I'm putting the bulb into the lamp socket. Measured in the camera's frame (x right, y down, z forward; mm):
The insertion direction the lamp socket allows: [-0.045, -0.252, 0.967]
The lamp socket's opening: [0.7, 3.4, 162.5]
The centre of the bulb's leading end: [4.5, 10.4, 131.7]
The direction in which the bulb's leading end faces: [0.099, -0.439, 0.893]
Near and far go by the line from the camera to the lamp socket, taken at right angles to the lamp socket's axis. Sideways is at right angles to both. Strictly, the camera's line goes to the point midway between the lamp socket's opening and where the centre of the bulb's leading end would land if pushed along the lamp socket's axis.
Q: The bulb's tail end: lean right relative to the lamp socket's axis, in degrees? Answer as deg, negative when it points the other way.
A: -10
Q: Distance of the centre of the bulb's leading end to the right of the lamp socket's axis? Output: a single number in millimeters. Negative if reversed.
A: 3
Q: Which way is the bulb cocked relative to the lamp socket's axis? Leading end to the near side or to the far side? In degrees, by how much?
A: 10° to the near side
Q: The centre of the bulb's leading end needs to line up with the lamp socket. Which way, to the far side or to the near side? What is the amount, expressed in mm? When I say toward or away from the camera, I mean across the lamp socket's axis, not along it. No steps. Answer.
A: 0 mm
